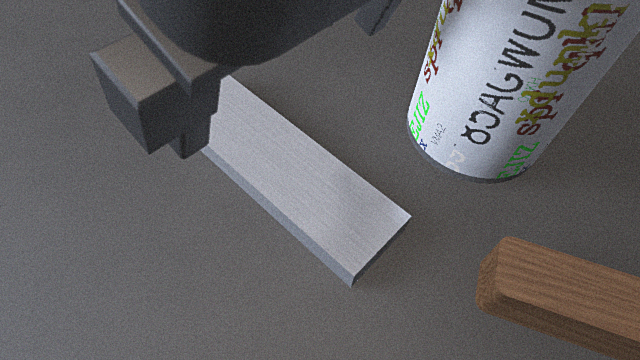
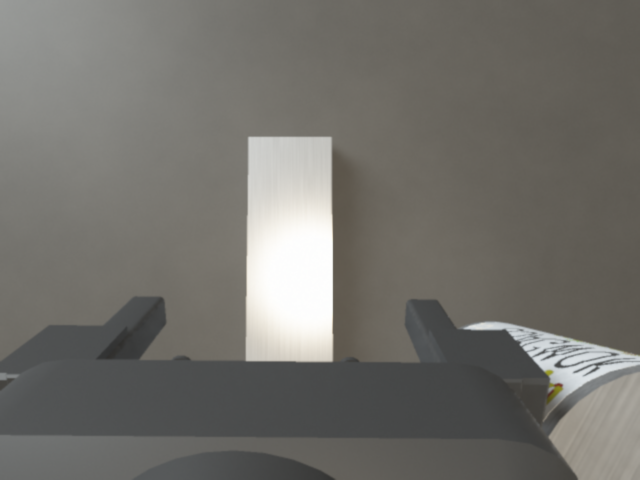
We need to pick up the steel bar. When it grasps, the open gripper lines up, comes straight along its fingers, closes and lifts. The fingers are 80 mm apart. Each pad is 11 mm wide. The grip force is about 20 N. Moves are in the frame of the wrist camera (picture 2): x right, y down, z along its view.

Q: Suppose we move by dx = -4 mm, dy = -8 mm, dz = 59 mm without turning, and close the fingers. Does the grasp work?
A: Yes.
